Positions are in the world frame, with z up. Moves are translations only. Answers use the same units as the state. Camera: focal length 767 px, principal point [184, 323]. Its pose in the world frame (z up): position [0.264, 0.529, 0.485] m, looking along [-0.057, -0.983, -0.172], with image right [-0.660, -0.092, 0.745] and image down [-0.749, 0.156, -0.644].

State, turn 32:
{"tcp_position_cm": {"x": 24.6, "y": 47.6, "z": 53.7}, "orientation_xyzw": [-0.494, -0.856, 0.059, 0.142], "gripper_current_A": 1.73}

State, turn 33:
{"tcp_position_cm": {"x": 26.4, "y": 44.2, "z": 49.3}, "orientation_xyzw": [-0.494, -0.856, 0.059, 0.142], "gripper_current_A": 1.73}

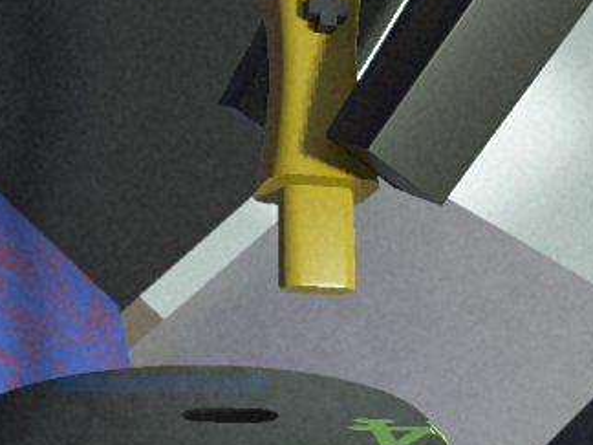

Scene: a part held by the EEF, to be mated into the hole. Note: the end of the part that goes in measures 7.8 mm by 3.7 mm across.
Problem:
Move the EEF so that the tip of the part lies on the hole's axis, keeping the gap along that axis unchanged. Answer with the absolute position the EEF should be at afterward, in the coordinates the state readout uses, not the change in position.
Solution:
{"x": 27.0, "y": 44.8, "z": 48.7}
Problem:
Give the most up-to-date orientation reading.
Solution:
[-0.494, -0.856, 0.059, 0.142]
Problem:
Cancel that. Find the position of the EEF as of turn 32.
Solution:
{"x": 24.6, "y": 47.6, "z": 53.7}
